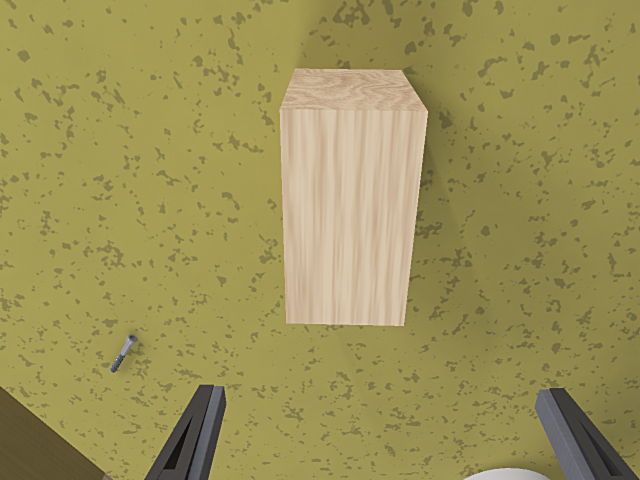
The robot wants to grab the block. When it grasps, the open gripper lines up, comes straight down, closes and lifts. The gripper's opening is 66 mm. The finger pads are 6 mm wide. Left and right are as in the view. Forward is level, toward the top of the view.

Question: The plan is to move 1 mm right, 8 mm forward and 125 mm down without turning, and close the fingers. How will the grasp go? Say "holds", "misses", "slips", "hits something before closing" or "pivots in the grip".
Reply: holds
